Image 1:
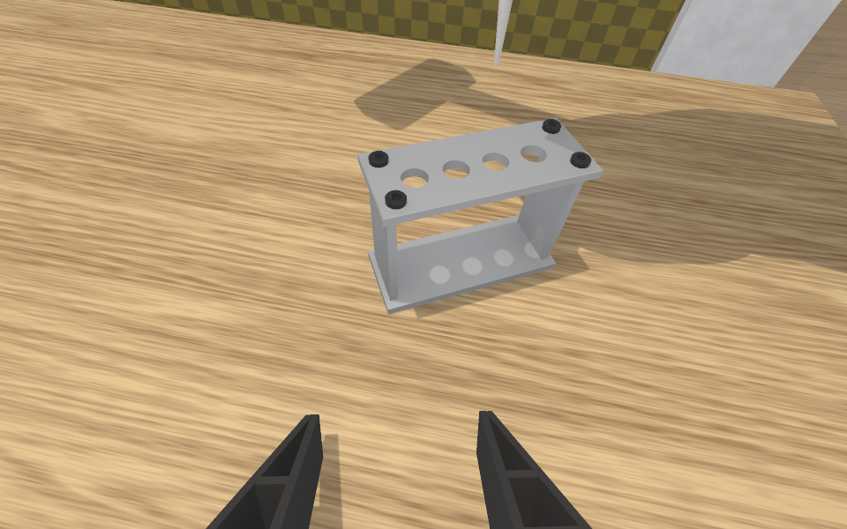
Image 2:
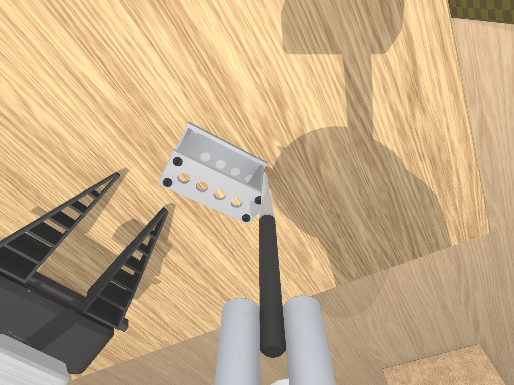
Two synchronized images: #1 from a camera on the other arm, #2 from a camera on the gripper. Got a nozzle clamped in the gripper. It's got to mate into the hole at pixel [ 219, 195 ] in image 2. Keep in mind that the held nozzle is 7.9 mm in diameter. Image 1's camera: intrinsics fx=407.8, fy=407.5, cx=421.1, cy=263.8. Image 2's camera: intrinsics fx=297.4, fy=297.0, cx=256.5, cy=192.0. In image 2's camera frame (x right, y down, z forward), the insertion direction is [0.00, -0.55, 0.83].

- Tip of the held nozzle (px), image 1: [496, 65]
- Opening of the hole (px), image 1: [495, 161]
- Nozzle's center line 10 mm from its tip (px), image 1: [500, 35]
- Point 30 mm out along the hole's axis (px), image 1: [517, 69]
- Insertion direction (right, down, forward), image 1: [-0.04, 0.59, 0.80]
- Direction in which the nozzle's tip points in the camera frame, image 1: [0.00, 0.61, 0.79]
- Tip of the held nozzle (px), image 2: [264, 172]
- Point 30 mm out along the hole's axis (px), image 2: [214, 222]
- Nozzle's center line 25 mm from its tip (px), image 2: [265, 193]
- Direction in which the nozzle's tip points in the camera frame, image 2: [0.00, -0.52, 0.86]
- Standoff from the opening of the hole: 10.5 mm
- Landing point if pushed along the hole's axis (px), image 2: [264, 165]
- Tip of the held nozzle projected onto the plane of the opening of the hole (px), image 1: [490, 93]

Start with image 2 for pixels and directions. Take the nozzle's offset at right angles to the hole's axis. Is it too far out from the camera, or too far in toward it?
Too far in toward the camera, 26.8 mm.

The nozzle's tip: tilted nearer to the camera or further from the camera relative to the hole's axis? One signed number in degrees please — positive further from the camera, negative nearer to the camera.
2

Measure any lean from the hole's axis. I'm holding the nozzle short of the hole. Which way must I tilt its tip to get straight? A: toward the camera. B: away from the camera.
A

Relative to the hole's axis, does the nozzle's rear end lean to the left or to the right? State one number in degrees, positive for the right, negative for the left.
0

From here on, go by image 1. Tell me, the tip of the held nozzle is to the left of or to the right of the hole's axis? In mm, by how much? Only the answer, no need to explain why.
6.3 mm left

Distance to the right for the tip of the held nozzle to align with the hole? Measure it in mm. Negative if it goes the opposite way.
6.3
